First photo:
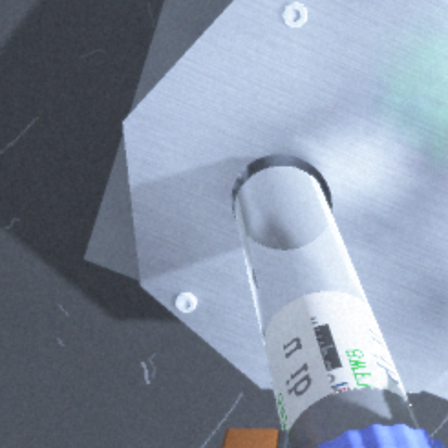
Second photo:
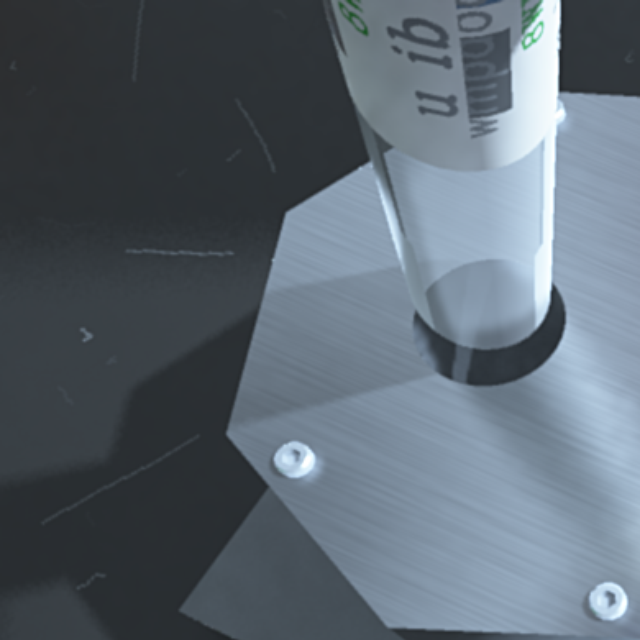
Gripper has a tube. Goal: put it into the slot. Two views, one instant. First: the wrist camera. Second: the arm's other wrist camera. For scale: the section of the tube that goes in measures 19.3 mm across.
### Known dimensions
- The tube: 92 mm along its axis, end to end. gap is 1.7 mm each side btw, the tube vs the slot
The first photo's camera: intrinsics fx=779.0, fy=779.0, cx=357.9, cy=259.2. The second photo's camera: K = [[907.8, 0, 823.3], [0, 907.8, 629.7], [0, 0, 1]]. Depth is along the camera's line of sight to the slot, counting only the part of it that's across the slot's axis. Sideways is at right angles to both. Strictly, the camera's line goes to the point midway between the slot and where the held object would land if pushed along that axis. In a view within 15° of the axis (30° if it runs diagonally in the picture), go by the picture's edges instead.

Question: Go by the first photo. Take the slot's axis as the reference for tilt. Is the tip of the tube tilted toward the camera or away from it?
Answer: toward
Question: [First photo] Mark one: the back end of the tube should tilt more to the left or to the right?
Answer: left
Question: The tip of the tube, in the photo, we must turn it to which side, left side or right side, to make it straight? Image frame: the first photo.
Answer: right
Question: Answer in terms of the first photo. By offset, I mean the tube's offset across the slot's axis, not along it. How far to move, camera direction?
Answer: 2 mm away from the camera.
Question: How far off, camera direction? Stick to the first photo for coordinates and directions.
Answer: 2 mm too close to the camera.
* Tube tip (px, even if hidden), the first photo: (278, 203)
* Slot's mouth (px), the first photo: (281, 203)
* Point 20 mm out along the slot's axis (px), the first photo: (269, 236)
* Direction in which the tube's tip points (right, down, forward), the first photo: [-0.24, -0.56, 0.80]
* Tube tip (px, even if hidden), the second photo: (480, 287)
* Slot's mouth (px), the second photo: (489, 321)
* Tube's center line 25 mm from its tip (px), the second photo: (468, 192)
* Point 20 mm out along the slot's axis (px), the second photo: (442, 223)
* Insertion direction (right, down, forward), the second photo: [-0.04, 0.31, 0.95]
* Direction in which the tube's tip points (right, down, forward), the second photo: [-0.30, 0.10, 0.95]
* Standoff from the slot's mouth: 5 mm
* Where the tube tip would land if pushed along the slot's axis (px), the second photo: (492, 311)
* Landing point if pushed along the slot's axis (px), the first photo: (281, 195)
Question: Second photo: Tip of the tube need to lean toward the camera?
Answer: Yes
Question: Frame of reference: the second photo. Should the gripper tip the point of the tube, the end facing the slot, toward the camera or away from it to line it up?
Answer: Toward the camera
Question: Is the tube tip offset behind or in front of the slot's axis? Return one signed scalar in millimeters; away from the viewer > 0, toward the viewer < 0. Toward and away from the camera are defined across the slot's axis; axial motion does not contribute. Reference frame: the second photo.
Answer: +2
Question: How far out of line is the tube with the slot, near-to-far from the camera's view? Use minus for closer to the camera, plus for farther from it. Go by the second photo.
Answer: +2 mm
